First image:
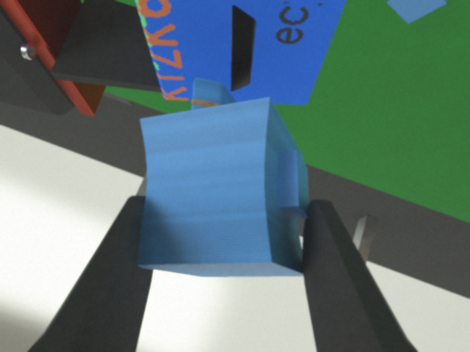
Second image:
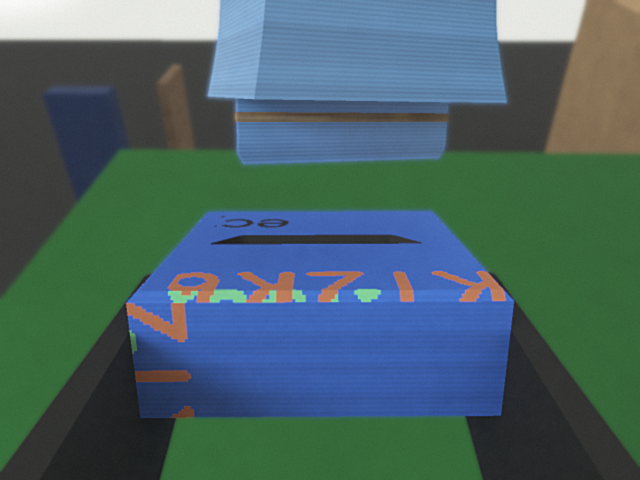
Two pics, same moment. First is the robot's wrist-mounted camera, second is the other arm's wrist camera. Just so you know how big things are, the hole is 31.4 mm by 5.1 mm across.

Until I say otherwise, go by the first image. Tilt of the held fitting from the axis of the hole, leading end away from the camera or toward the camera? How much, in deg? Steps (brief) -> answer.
If it were straight, the held fitting would be seen about 61° from end-on
It's seen about 62° from end-on
Its back end leans 62 - 61 = 1° away from the camera, so its leading end points toward the camera
So: 1° toward

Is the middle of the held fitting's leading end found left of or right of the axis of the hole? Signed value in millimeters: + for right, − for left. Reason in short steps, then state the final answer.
Leading end at (231, 109), hole at (242, 55)
Gap along the axis ≈ 12.3 mm
Pushed straight in, it lands at (233, 65)
Its miss has a component of 8.2 px left
Scale that way ≈ 4.16 px/mm
Offset = 8.2 / 4.16 = 2.0 mm
So: -2.0

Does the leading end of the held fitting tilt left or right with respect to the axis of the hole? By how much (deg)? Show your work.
Leading end at (231, 109)
30 mm back along its center line: (229, 236)
If it were straight, that would be at (227, 235)
The difference has a component of 1.9 px right
At about 4.73 px/mm, that's 1.9 / 4.73 = 0.4 mm
Its back end leans asin(0.4 / 30) = 1° that way, so its leading end points left
So: 1° left

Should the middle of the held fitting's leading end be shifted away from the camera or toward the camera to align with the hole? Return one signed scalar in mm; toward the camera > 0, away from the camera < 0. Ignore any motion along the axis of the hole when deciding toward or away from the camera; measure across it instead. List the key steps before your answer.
The first image: leading end at (231, 109), hole at (242, 55)
The second image: leading end at (342, 159), hole at (316, 239)
Let g be the gap along the axis, d the offset away from the first image's camera, and s the offset to the right in the first image
s ≈ -2.0 mm
In the first image it looks 12.0 mm out along the axis: 0.8 g + 0.6 d + 0.01 s = 12.0
In the second image it looks 3.7 mm across the axis (right is positive): 1.0 d = 3.7
Solving: g = 12.2 mm, d = 3.7 mm
So: 3.7

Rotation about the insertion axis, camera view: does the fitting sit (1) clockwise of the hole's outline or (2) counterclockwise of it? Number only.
2

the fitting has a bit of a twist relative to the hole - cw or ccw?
ccw

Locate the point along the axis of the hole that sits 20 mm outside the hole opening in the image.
(239, 132)

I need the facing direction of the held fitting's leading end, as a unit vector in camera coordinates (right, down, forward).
[0.02, -0.96, 0.30]

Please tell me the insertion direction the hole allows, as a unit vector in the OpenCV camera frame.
[0.03, -0.95, 0.32]

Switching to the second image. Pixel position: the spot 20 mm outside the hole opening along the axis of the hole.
(315, 102)

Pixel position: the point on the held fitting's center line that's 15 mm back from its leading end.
(345, 45)

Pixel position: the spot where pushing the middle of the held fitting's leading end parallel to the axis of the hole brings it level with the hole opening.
(341, 242)
